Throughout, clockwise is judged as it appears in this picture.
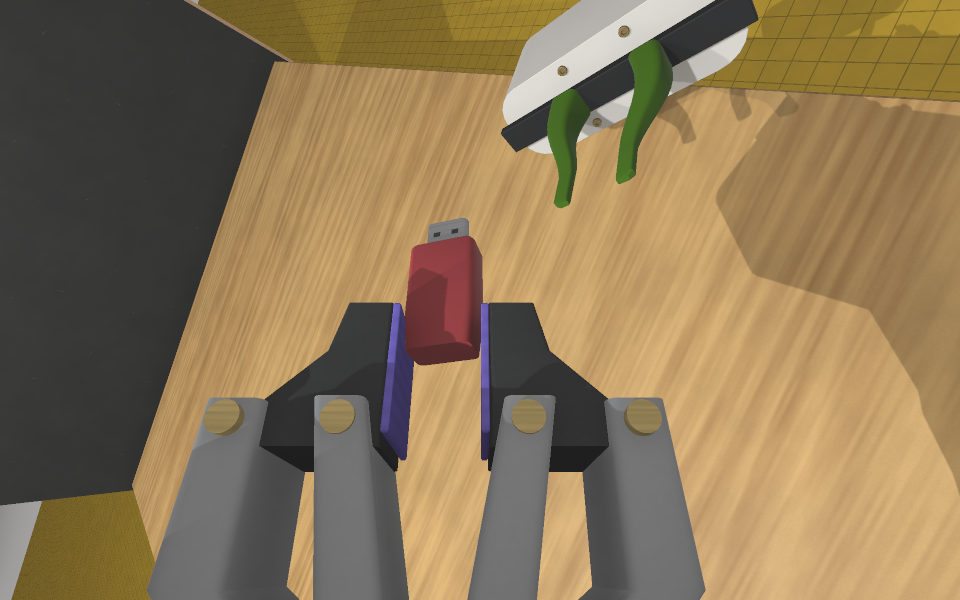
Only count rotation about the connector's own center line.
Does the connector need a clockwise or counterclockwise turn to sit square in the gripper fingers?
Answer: Clockwise
